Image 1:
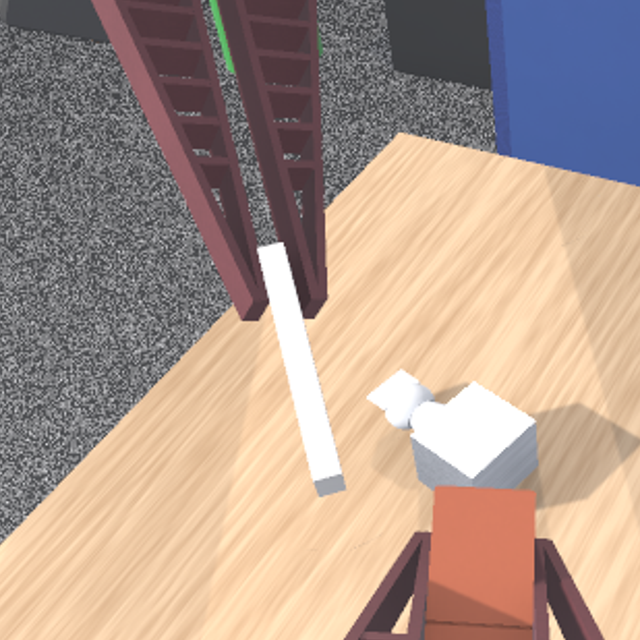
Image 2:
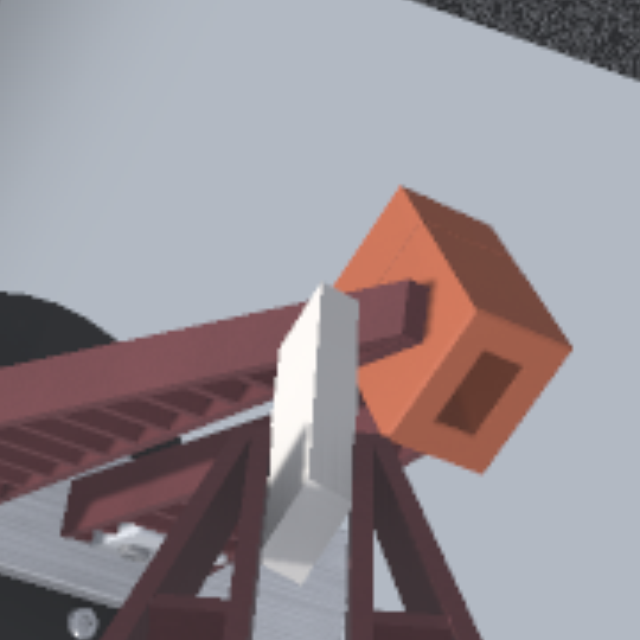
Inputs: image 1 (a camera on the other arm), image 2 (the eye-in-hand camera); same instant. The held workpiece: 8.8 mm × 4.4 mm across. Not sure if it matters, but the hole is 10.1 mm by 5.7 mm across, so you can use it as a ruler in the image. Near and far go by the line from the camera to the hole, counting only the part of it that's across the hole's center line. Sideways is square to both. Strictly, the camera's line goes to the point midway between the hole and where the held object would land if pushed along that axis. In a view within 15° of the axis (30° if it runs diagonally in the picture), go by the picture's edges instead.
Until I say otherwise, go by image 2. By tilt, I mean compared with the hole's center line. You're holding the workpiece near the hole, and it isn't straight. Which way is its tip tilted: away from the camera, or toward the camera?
away
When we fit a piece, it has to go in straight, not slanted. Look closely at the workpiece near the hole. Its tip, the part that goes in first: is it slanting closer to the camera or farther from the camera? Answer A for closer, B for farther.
B
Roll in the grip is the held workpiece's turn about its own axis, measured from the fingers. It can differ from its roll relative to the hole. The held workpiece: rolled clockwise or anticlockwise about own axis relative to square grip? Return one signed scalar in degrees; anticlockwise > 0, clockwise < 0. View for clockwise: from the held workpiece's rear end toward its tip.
-26
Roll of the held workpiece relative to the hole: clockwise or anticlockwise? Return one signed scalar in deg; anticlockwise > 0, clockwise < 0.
+1
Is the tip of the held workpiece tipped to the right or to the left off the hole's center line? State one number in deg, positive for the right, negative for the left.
+11
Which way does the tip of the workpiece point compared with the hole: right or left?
Right
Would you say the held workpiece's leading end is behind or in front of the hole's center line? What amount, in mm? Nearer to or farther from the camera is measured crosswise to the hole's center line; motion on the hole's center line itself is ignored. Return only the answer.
In front, 20.6 mm
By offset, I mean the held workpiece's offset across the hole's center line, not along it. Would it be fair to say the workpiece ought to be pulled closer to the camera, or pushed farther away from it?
pushed
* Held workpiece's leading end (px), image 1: (330,485)
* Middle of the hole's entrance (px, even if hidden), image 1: (484,503)
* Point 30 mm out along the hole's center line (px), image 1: (493,321)
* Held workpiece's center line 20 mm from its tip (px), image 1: (301,369)
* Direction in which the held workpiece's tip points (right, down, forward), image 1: [0.28, 0.85, -0.44]
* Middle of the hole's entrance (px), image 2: (479,395)
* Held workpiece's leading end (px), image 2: (319,324)
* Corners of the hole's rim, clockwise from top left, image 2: (484,352), (523,368), (474,437), (435,422)
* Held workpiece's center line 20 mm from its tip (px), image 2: (312,412)
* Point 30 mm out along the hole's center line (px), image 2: (584,579)
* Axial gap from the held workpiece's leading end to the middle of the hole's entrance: 1.9 mm
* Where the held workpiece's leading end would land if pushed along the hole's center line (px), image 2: (314,314)
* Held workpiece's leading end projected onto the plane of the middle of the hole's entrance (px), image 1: (328,497)
